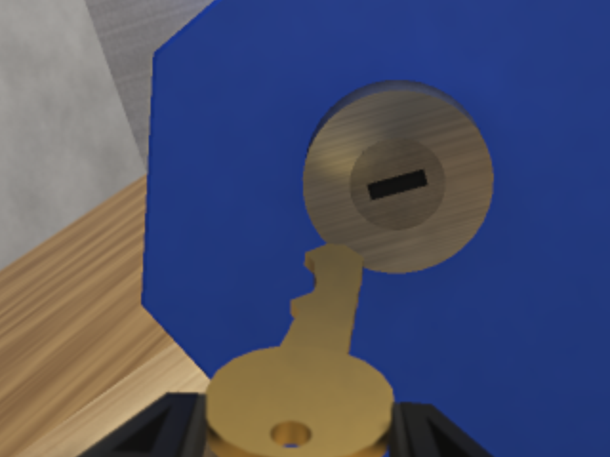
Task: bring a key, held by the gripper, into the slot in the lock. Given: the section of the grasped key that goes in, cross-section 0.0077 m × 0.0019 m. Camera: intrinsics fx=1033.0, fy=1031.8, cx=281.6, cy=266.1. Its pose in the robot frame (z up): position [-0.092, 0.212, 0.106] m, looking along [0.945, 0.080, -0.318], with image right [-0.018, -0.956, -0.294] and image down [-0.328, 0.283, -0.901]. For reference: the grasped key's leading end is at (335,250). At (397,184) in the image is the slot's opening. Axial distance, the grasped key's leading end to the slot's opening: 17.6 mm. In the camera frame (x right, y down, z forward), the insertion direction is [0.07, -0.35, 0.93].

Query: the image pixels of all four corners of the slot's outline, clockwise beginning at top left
(366,184), (423,168), (428,185), (371,200)
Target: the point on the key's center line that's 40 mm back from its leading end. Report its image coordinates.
(291,444)
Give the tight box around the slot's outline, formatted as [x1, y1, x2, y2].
[366, 168, 428, 200]
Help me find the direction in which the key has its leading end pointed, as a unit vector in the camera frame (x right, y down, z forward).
[0.15, -0.48, 0.86]
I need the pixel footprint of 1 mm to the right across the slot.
7.0
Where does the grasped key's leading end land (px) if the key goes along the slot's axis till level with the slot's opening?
(338,209)
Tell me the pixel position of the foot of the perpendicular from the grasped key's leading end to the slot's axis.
(401,223)
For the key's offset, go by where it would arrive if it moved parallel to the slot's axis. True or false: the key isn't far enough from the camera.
False
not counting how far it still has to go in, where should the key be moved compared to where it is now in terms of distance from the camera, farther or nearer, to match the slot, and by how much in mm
nearer, 3.5 mm
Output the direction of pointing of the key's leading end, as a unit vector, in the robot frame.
[0.97, -0.21, 0.11]
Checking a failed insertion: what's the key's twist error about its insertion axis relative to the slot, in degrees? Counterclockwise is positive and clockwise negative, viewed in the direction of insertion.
-19°
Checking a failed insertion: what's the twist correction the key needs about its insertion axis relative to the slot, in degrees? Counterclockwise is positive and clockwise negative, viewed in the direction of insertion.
19°
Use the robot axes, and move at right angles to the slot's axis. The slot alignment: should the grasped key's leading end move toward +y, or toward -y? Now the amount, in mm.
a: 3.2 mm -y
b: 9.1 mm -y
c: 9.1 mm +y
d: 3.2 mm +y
b
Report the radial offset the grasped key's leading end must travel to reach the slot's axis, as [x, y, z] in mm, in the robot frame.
[-0.8, -9.1, 1.3]
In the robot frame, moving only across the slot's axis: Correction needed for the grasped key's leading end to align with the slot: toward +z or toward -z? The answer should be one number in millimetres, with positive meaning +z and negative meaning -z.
1.3
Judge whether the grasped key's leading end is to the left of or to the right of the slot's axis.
left
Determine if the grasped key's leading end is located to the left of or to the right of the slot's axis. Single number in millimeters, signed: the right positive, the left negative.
-8.5
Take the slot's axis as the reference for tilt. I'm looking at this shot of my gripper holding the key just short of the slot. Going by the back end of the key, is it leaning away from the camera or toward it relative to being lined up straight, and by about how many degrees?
Away from the camera, 8°
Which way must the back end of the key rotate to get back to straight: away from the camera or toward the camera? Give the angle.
Toward the camera, 8°
